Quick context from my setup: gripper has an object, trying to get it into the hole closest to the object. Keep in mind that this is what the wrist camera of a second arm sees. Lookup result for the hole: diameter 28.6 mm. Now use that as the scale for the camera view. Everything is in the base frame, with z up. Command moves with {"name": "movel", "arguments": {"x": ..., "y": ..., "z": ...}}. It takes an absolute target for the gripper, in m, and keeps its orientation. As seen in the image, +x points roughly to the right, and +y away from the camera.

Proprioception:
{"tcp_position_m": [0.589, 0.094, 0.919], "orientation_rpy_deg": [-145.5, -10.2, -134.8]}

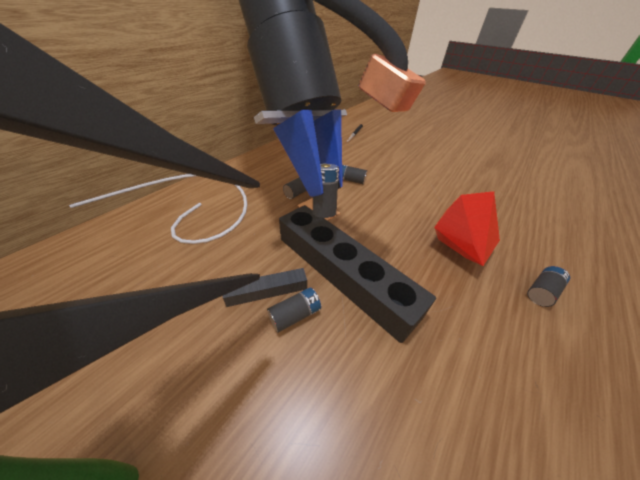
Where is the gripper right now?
[0.589, 0.094, 0.919]

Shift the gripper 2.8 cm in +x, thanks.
{"name": "movel", "arguments": {"x": 0.617, "y": 0.094, "z": 0.919}}
